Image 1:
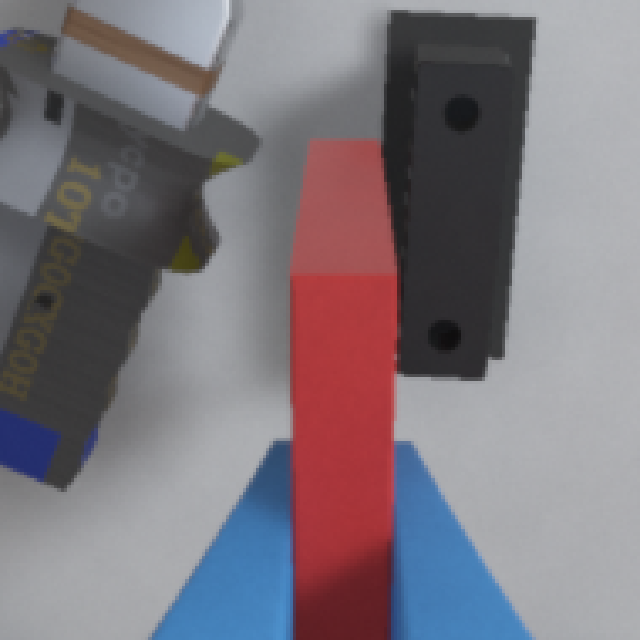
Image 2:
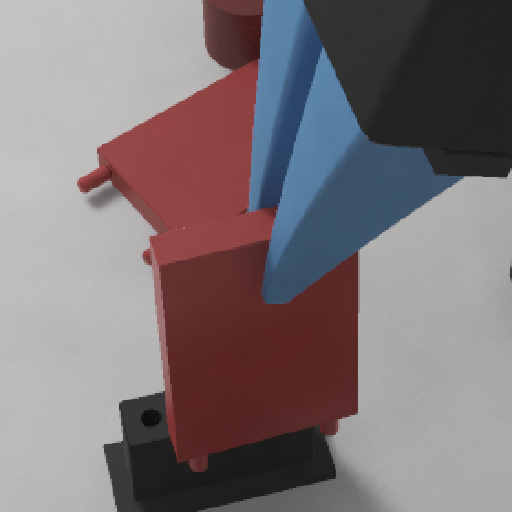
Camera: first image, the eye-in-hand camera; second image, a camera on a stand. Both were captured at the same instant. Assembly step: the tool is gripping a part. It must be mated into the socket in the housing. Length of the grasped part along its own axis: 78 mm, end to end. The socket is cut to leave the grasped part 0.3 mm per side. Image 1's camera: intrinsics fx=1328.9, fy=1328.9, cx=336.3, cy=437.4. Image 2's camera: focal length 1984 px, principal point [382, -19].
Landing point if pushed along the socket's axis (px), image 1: [343, 279]
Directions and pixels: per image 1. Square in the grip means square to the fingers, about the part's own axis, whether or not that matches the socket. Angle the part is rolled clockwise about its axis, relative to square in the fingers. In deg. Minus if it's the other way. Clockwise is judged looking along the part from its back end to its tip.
0
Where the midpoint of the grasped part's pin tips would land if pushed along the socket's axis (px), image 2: [264, 447]
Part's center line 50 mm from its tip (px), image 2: [258, 312]
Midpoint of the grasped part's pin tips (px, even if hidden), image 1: [343, 280]
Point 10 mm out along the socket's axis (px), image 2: [214, 379]
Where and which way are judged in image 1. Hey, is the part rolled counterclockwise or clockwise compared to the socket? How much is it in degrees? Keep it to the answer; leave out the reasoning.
Counterclockwise, 2°
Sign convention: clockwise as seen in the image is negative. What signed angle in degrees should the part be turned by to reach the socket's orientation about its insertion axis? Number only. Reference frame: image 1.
-2
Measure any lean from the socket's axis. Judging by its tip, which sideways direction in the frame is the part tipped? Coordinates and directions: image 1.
Left
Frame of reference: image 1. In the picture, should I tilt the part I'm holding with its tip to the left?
No
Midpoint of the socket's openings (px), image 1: [452, 228]
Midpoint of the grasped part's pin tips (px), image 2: [264, 447]
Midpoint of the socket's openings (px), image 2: [216, 403]
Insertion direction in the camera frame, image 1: [0.06, -0.37, 0.93]
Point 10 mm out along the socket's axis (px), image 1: [454, 245]
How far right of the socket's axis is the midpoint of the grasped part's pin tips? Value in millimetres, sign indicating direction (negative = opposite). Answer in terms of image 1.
-15.4
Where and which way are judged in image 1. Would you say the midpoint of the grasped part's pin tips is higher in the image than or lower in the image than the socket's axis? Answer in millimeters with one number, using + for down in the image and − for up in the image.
7.6
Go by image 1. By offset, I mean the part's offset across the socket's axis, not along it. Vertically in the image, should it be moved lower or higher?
Higher
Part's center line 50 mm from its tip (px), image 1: [342, 401]
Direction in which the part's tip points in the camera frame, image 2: [-0.01, 0.74, 0.67]
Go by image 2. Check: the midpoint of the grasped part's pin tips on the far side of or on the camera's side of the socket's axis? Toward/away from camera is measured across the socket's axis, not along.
Camera's side
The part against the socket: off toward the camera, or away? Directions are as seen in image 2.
toward the camera
